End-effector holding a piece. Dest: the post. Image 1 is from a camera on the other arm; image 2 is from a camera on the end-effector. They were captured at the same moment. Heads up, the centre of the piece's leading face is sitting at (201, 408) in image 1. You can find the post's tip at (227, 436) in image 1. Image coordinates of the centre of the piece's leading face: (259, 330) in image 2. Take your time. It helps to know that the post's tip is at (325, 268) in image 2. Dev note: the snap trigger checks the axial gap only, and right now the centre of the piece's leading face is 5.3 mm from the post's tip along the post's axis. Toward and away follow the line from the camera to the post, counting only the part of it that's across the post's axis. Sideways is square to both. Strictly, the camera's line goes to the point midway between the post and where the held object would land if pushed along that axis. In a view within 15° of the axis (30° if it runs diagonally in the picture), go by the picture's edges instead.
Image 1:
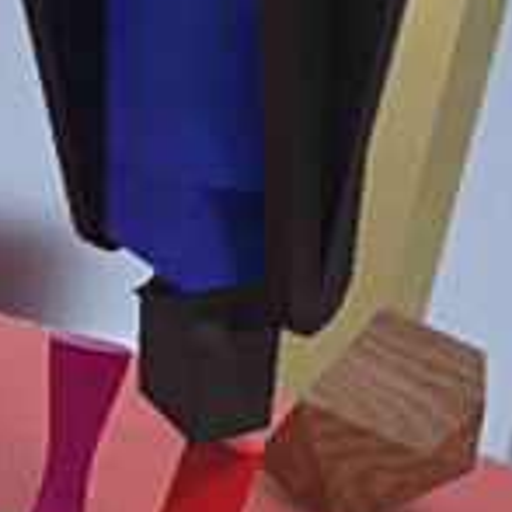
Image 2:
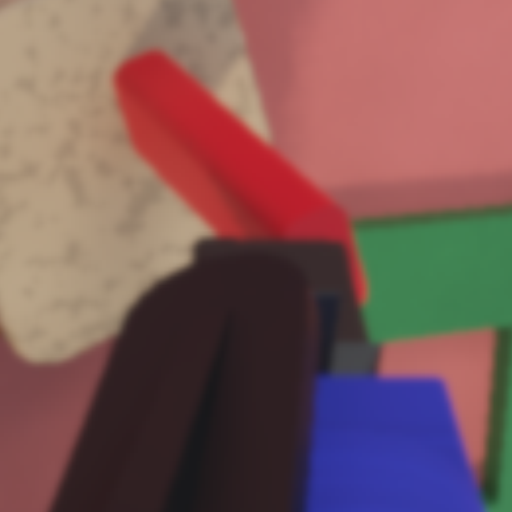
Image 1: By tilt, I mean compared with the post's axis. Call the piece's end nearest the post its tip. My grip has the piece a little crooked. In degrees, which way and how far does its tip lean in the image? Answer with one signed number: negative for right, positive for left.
-12.9°
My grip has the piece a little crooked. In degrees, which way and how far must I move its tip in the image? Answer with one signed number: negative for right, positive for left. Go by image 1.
12.9°
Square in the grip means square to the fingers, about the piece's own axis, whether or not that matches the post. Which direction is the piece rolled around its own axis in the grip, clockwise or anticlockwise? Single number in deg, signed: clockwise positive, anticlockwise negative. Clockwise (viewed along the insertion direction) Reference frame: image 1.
19.5
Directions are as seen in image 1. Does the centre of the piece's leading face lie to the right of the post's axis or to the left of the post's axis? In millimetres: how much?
Left, 5.7 mm
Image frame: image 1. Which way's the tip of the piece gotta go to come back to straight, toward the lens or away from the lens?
Toward
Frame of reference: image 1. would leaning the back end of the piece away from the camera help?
yes
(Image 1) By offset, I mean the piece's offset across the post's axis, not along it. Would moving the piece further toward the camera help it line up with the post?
No
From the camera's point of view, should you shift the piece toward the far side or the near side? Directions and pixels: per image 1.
The far side
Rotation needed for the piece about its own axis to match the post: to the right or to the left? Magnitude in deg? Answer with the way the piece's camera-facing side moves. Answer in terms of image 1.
Right, 20.0°
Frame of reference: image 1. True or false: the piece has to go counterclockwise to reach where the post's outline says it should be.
True.
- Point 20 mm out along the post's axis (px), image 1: (265, 329)
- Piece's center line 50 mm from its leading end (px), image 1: (221, 94)
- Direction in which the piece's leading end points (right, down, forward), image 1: [-0.04, 0.88, 0.48]
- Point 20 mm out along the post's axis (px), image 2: (423, 361)
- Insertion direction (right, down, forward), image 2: [-0.57, -0.31, 0.76]
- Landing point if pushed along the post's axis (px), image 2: (236, 306)
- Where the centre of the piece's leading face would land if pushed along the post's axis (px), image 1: (192, 437)
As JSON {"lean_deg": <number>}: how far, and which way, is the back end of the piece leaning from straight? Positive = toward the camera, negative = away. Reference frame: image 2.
{"lean_deg": 11.1}
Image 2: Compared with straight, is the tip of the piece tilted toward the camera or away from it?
The tip is tilted 11.1° away from the camera.
